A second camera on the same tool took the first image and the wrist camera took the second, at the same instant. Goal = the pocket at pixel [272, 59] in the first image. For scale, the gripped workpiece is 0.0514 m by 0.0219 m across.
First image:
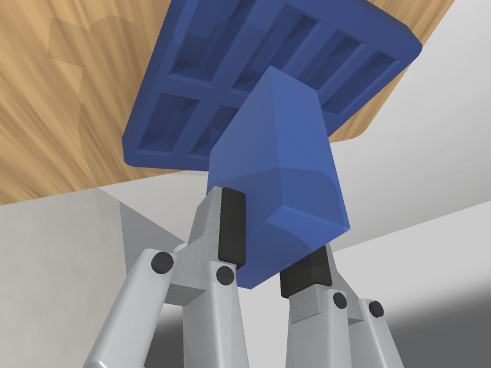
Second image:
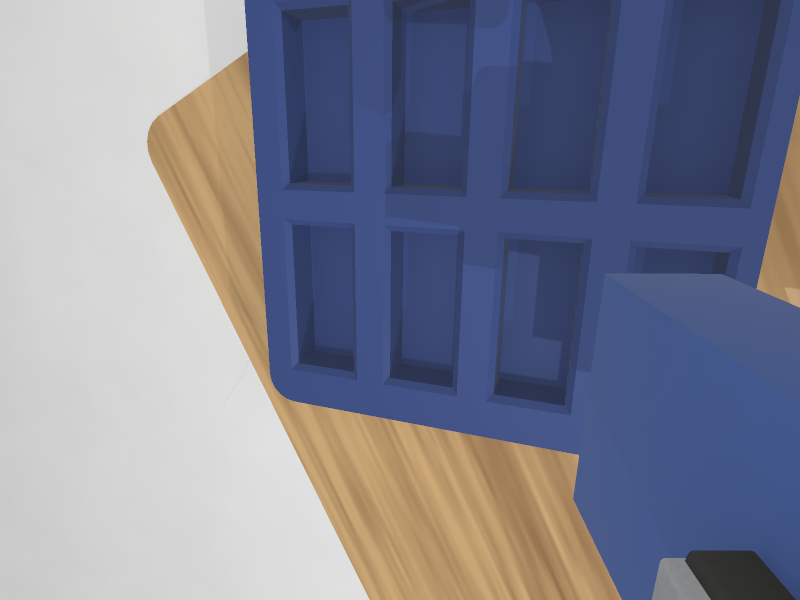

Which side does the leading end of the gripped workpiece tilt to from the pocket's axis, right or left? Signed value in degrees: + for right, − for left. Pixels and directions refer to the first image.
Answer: 11

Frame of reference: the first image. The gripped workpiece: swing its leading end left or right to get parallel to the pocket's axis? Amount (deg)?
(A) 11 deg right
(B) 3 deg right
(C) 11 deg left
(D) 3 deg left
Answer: C
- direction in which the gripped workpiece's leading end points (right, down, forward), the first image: [0.00, -0.78, 0.63]

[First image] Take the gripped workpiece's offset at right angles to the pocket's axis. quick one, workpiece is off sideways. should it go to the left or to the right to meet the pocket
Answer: to the right

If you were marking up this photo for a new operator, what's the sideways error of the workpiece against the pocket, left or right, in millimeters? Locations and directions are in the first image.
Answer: Left, 18 mm
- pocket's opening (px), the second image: (535, 326)
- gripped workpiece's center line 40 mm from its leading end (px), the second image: (783, 546)
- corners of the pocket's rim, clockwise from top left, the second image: (503, 239), (584, 244), (564, 408), (492, 397)
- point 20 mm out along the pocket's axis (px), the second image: (529, 349)
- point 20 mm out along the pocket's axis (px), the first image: (285, 86)
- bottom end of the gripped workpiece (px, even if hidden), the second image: (639, 393)

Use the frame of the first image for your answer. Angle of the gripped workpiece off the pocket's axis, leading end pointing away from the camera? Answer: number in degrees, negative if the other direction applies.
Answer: 16

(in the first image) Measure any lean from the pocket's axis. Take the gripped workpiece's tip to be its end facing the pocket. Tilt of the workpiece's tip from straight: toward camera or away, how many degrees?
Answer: Away, 16°

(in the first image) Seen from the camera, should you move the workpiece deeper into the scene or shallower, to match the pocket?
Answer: Deeper

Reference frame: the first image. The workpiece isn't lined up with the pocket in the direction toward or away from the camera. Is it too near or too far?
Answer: Too near
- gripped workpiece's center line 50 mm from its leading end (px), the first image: (262, 221)
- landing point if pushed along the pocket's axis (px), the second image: (621, 324)
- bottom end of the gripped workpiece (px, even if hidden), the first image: (258, 123)
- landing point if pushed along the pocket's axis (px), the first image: (231, 52)
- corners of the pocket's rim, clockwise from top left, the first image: (285, 7), (319, 24), (263, 97), (232, 90)
